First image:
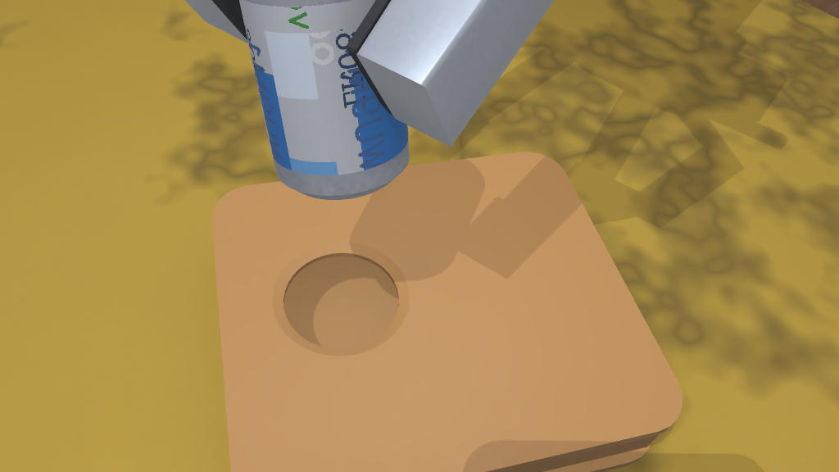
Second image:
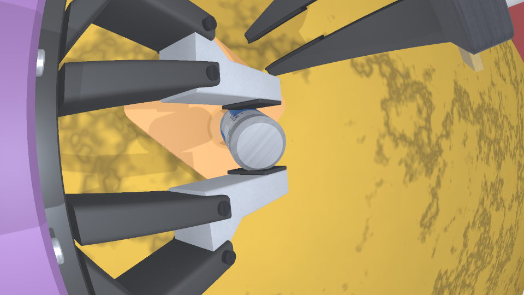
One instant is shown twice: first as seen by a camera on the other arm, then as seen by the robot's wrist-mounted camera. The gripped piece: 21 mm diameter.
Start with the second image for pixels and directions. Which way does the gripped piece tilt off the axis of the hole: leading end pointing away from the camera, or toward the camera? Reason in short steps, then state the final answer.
Leading end at x=241, y=125
30 mm back along its center line: x=256, y=141
If it were straight, that would be at x=267, y=120
The difference has a component of 13.8 px toward the camera
At about 2.44 px/mm, that's 13.8 / 2.44 = 5.7 mm
Its tail end leans asin(5.7 / 30) = 11° that way, so its leading end points away from the camera
=> Away
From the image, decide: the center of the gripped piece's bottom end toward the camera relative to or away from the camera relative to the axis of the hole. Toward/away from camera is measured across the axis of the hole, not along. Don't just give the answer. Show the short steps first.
The second image: leading end at x=241, y=125, hole at x=228, y=127
The first image: leading end at x=344, y=171, hole at x=341, y=295
Let g be the gap along the axis, d the offset away from the second image's camera, and s the offset downward in the second image
s ≈ 0.8 mm
In the second image it looks 5.9 mm out along the axis: 0.29 g + 0.96 d - 0.01 s = 5.9
In the first image it looks 19.6 mm out along the axis: 0.56 g - 0.72 d + 0.42 s = 19.6
Solving: g = 30.5 mm, d = -3.1 mm
=> Toward
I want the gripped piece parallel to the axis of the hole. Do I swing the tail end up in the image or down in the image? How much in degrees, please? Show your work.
Leading end at x=241, y=125
30 mm back along its center line: x=256, y=141
If it were straight, that would be at x=267, y=120
The difference has a component of 18.9 px down in the image
At about 2.66 px/mm, that's 18.9 / 2.66 = 7.1 mm
Its tail end leans asin(7.1 / 30) = 14° that way, so its leading end points up in the image
=> Up, 14 degrees
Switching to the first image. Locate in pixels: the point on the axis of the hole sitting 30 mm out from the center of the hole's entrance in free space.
x=339, y=188
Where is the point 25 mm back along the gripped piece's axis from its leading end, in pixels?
x=321, y=12
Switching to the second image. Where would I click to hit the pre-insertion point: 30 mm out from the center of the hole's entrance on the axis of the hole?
x=246, y=122
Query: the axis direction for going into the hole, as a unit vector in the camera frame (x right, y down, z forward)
[-0.41, -0.01, 0.91]
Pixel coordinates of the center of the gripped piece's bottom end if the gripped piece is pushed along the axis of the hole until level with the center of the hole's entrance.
x=224, y=129
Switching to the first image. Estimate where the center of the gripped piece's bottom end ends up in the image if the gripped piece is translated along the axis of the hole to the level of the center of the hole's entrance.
x=345, y=282
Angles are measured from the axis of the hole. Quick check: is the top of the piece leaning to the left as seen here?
Yes.
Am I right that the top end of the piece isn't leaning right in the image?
Yes
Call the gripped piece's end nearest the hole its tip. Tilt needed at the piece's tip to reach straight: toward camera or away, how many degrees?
Away, 16°
